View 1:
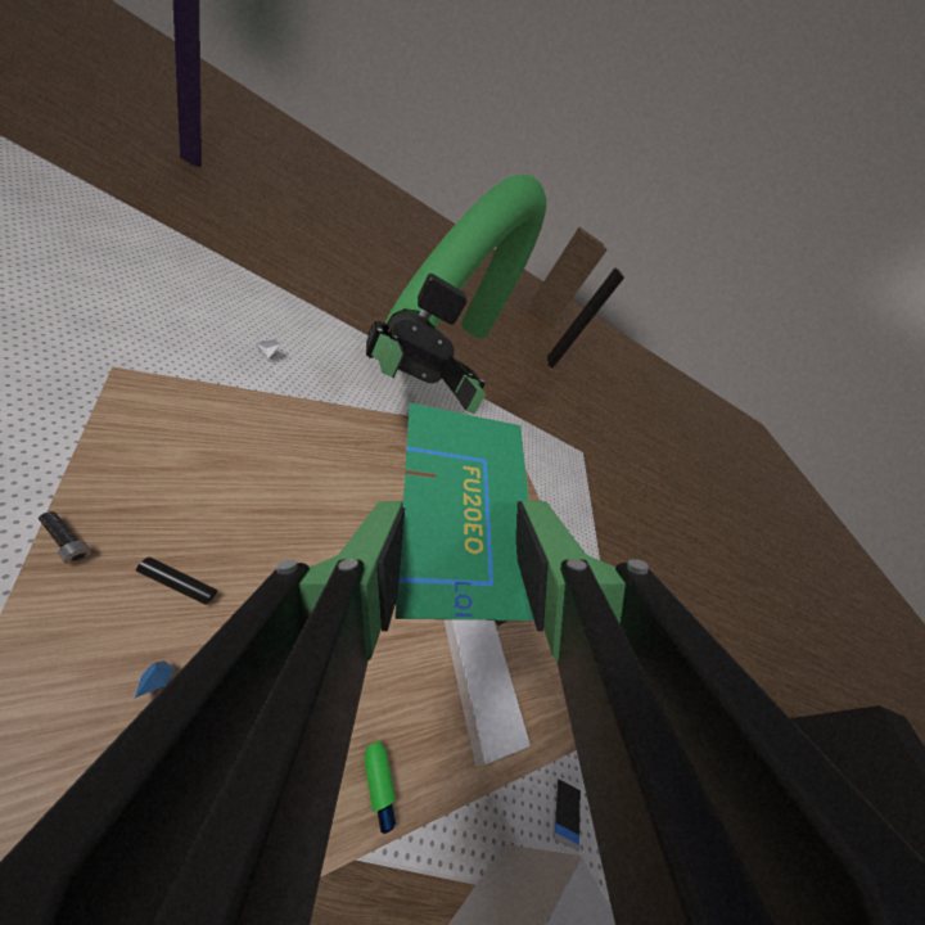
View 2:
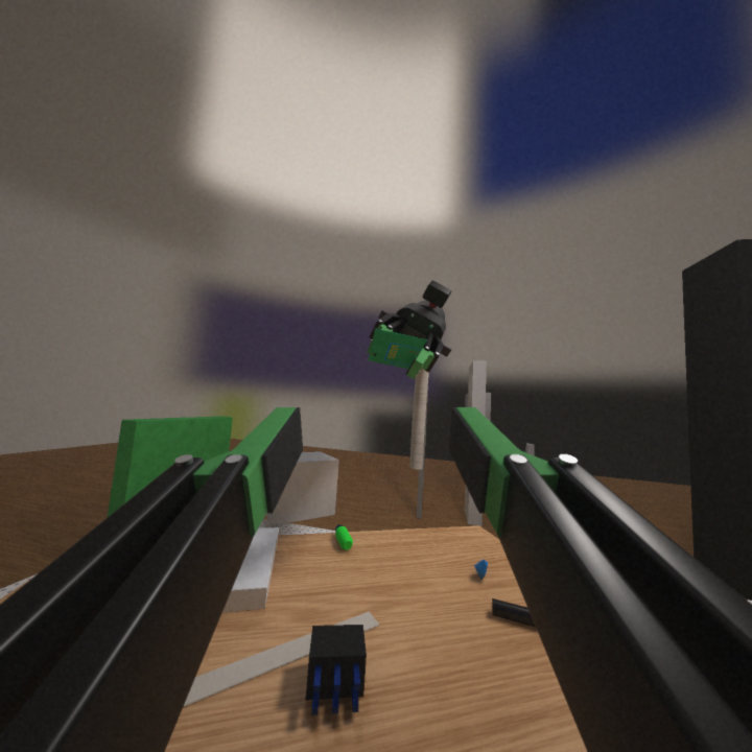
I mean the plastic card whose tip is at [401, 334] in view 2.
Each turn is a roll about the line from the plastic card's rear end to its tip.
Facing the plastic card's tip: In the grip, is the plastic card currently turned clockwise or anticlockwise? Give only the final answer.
Anticlockwise
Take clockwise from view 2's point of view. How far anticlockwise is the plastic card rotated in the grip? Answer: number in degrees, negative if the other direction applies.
20
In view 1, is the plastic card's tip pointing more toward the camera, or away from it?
Away
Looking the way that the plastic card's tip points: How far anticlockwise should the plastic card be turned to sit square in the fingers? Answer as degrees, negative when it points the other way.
20
